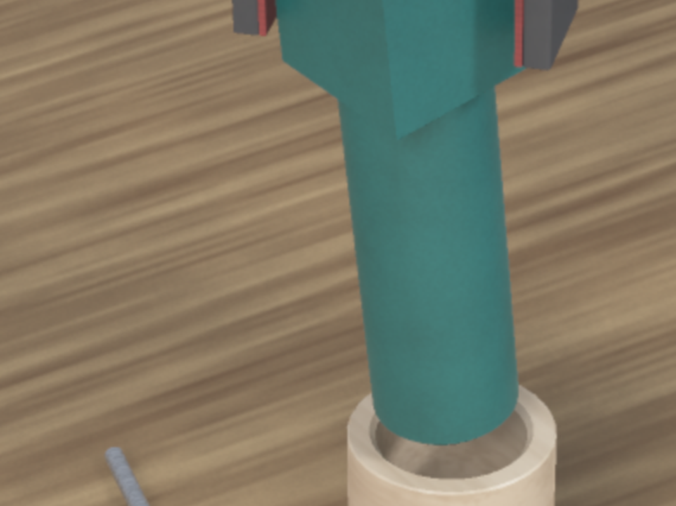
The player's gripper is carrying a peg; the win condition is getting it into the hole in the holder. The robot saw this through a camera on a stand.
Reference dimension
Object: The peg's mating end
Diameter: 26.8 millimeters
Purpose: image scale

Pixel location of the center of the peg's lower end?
[446, 403]

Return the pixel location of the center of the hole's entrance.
[451, 429]

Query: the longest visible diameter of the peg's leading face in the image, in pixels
124 px

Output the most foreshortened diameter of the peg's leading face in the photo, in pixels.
81 px

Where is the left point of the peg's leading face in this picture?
[384, 407]

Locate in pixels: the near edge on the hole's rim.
[450, 475]

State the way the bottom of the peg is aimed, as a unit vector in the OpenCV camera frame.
[0.17, 0.71, 0.68]

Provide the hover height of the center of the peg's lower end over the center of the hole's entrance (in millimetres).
6.0 mm

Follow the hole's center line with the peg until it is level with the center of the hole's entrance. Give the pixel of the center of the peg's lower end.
[446, 429]

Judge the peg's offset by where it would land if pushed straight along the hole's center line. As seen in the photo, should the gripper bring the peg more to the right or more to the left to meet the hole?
It should bring it more to the right.

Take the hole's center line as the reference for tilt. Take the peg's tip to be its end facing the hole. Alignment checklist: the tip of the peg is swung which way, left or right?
right

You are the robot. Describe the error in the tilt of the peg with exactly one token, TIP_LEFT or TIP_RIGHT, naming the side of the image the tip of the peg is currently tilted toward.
TIP_RIGHT

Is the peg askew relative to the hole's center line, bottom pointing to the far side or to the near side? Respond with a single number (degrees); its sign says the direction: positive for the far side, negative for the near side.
+5

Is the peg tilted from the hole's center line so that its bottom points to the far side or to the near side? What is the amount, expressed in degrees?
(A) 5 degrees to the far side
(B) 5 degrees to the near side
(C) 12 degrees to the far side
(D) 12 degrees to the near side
A
